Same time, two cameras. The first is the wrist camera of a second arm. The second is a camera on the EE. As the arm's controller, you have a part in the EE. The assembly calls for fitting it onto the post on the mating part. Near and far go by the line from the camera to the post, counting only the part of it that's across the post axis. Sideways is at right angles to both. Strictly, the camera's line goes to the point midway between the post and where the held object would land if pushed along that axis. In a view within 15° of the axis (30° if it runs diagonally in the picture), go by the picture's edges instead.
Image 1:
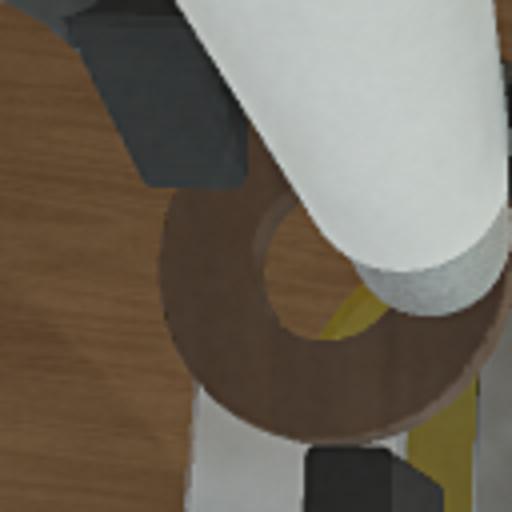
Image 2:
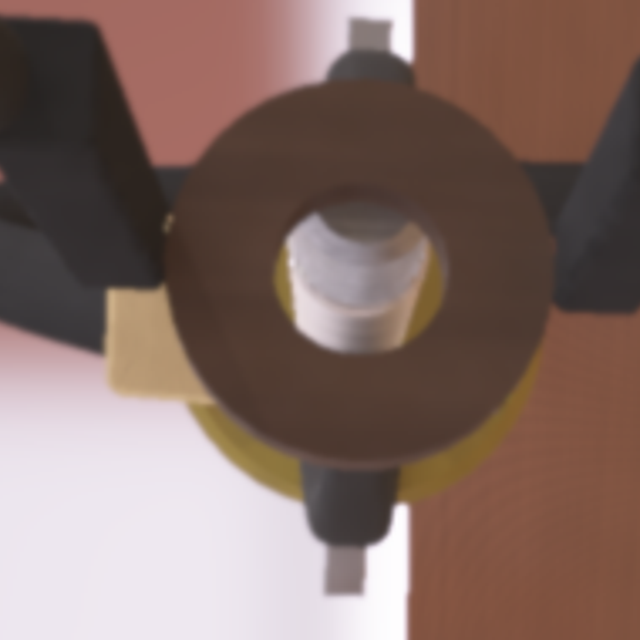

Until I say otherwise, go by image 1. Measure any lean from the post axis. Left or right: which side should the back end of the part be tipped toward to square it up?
Left
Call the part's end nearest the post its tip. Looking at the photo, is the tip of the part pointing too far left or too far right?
It's pointing too far left.
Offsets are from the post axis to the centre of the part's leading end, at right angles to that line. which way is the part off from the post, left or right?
left
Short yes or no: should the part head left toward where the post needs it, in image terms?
No
